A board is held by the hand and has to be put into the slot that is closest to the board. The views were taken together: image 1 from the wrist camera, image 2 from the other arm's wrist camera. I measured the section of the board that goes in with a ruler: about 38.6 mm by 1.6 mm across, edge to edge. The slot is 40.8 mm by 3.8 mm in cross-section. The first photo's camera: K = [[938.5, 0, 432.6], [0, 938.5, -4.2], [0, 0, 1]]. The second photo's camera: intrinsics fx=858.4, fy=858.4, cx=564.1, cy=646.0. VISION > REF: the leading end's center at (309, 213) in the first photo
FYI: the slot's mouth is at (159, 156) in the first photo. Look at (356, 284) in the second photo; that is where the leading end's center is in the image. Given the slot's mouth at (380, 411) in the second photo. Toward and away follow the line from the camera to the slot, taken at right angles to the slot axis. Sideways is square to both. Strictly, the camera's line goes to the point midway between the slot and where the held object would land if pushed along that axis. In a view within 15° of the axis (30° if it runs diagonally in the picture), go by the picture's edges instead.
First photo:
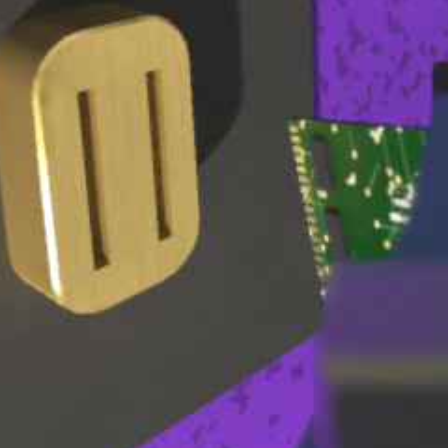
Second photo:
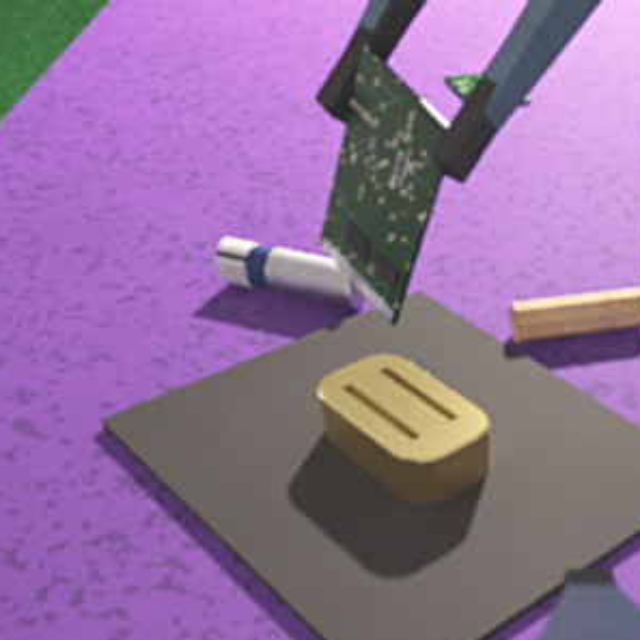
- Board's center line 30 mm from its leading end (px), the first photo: (388, 234)
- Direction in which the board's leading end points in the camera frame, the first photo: [-0.56, 0.07, 0.82]
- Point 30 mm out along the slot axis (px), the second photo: (368, 331)
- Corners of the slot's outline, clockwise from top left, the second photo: (341, 387), (350, 383), (421, 436), (412, 440)
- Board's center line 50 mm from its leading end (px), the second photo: (402, 118)
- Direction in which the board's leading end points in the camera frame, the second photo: [-0.41, 0.58, 0.71]
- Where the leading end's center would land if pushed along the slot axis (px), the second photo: (375, 413)
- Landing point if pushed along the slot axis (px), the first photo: (166, 154)

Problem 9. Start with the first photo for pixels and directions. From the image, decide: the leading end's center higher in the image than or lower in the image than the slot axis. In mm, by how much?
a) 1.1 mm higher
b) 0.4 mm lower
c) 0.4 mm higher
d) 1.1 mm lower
a

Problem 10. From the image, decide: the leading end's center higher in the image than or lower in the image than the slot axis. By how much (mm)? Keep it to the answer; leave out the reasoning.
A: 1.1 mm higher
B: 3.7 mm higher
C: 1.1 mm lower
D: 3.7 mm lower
A

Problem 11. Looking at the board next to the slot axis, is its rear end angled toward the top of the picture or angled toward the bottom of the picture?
Up

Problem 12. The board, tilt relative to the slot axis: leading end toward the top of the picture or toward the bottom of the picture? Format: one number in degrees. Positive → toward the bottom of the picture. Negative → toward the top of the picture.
3

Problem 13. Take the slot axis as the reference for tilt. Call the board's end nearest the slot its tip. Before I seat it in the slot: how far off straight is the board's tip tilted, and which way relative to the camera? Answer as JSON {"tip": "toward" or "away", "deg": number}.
{"tip": "away", "deg": 22}

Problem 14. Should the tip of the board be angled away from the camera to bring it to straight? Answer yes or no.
no
